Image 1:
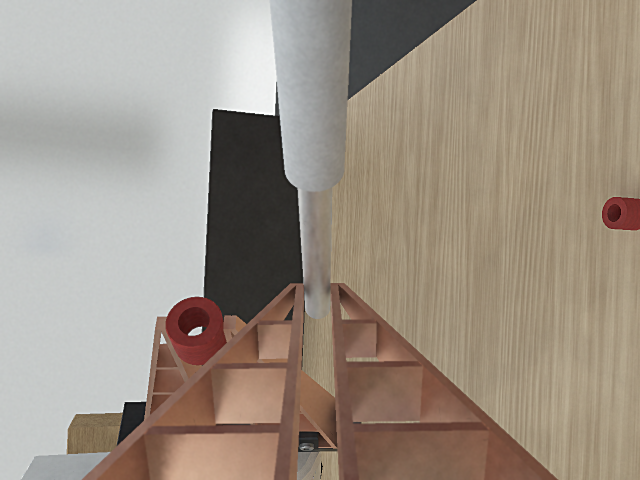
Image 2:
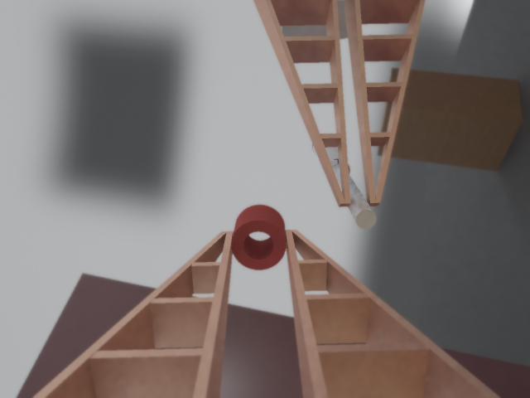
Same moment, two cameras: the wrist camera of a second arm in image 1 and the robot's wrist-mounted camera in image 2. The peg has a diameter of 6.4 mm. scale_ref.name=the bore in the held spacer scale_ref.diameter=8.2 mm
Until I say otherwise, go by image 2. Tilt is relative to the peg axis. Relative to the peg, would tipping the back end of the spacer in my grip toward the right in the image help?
Yes
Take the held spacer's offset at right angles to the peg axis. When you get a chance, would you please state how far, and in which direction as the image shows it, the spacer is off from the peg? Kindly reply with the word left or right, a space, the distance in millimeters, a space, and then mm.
left 31.1 mm
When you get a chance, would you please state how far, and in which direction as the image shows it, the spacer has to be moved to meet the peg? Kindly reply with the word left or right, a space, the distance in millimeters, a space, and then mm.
right 31.1 mm
